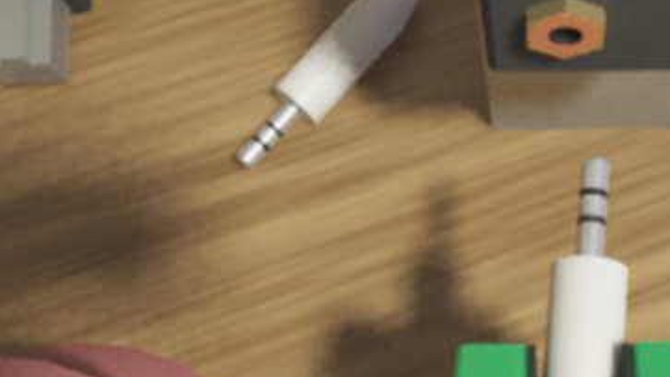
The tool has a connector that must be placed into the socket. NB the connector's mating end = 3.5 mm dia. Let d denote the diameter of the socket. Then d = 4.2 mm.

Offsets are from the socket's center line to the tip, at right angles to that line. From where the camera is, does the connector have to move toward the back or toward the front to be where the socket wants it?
front

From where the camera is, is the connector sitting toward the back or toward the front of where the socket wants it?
back

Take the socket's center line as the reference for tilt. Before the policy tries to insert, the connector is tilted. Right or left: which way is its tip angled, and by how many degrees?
Right, 5 degrees

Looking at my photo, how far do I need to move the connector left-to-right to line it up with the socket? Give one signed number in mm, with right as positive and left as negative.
-3.2 mm

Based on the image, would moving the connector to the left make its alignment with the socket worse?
No
